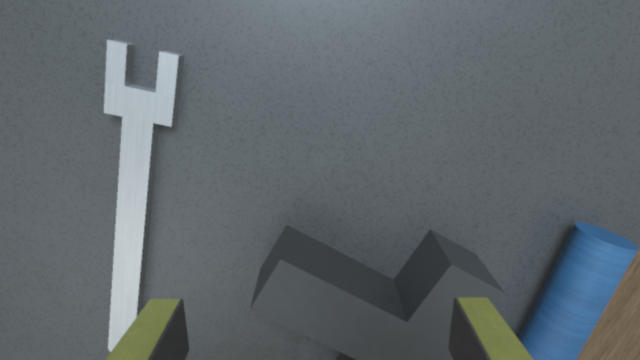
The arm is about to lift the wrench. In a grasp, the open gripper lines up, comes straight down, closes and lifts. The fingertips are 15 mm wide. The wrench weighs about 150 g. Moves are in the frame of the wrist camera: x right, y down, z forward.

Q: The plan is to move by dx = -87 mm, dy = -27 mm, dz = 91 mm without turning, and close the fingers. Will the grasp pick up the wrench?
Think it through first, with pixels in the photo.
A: Open fingertips: (66, 201) and (207, 200)
Their height above the table: 4 mm
Way in: clear.
The fingers overlap it by 4 mm from their tips.
Width at the pads: 16 mm
Once gripped, the pads press on it head-on.
Weight: about 150 g
Center of mass: (134, 203), 2 mm horizontally from the middle of where it's gripped
The pads can hold that.
Answer: Yes.
